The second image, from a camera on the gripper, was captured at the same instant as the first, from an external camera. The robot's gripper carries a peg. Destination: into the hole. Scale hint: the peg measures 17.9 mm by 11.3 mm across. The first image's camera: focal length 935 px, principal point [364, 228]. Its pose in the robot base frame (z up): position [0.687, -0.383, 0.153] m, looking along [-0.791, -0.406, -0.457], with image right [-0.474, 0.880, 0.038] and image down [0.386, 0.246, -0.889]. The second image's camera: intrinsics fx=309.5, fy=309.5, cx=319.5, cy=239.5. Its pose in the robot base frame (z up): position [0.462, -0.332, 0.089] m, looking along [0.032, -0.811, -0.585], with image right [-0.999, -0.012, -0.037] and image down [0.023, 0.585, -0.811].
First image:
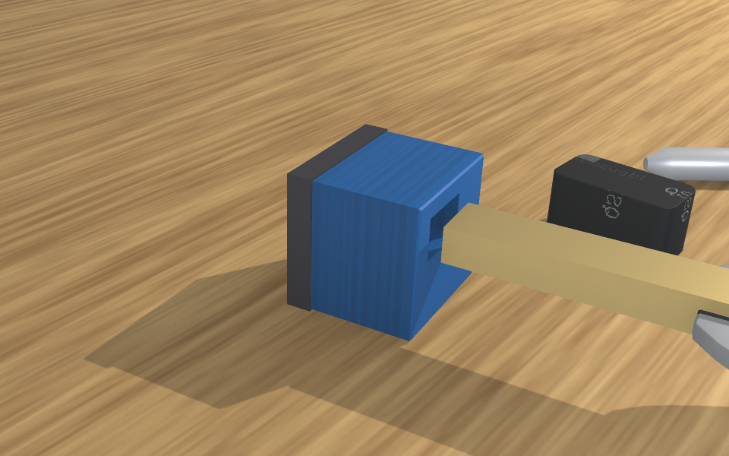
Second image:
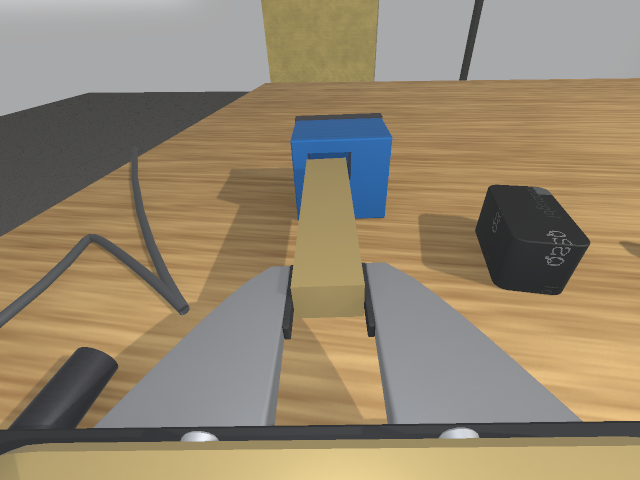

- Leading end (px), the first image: [454, 232]
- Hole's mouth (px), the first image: [443, 226]
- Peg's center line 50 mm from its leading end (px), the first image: [627, 278]
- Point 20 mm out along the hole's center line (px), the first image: [508, 244]
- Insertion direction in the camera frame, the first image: [-0.88, -0.25, 0.41]
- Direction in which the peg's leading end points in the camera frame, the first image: [-0.88, -0.25, 0.41]
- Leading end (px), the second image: [326, 170]
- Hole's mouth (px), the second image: [329, 166]
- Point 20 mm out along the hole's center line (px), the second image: [330, 185]
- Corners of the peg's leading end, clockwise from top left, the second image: [306, 159], [345, 157], [346, 180], [308, 182]
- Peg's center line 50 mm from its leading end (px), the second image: [327, 230]
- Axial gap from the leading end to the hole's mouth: 4.1 mm
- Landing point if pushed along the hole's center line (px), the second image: [326, 166]
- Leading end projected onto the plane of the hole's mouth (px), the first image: [441, 228]
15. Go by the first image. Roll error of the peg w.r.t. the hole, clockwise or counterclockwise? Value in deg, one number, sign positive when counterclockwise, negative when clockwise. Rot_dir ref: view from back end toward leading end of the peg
1
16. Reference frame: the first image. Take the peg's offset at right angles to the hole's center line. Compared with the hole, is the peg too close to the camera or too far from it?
Too close
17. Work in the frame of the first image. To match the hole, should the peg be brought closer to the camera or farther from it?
Farther
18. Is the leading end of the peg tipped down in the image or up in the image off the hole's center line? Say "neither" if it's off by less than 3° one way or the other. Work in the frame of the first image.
neither
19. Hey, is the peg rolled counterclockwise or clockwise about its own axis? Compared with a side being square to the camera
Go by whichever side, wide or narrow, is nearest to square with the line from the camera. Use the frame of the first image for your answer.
Counterclockwise
